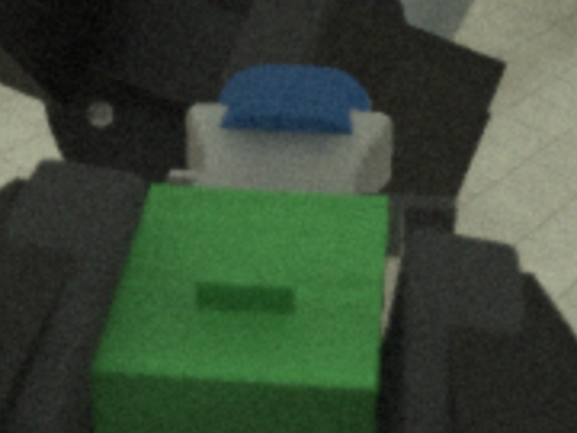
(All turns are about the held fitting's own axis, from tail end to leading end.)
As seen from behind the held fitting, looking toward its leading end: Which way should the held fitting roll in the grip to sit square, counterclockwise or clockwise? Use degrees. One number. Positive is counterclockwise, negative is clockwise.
-8.8

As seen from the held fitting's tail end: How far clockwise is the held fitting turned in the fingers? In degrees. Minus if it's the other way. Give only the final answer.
-8.8

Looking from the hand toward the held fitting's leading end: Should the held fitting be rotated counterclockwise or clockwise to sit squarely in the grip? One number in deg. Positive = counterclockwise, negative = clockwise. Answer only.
-8.8

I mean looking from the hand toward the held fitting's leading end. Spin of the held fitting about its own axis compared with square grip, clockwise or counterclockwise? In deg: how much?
counterclockwise, 8.8°
